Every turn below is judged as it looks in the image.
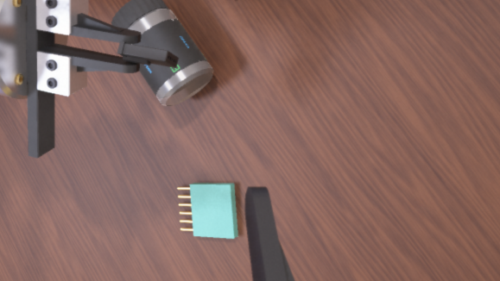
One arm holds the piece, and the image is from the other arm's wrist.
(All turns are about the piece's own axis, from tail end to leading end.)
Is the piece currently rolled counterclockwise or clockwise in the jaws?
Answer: clockwise
